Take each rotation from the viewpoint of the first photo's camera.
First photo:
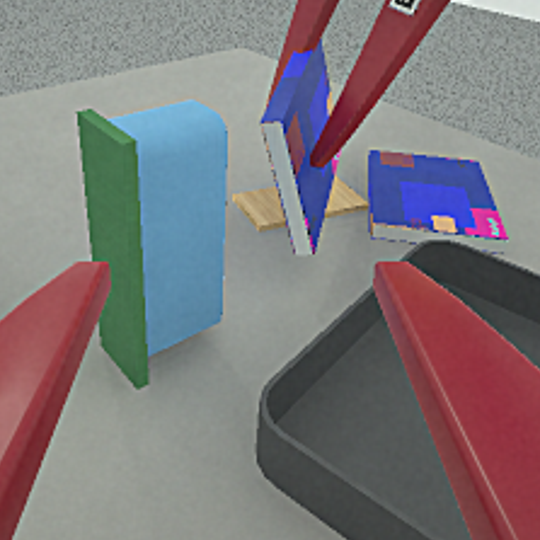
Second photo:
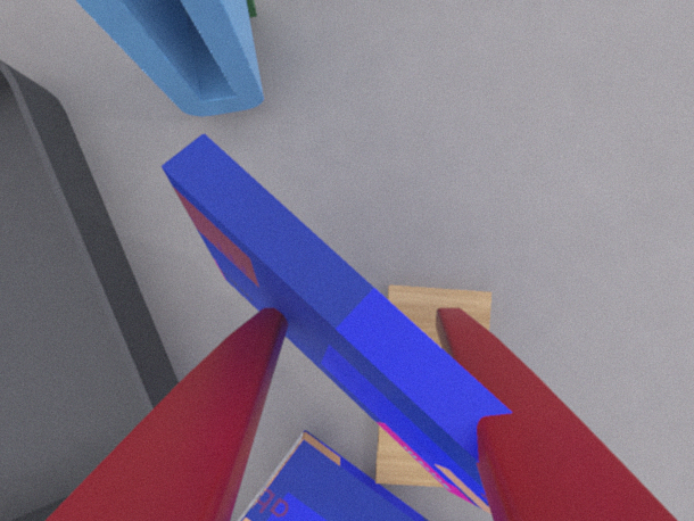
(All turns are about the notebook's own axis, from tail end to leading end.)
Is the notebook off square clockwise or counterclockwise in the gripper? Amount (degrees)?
Counterclockwise, 11°

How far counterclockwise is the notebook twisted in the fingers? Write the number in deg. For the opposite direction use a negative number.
11
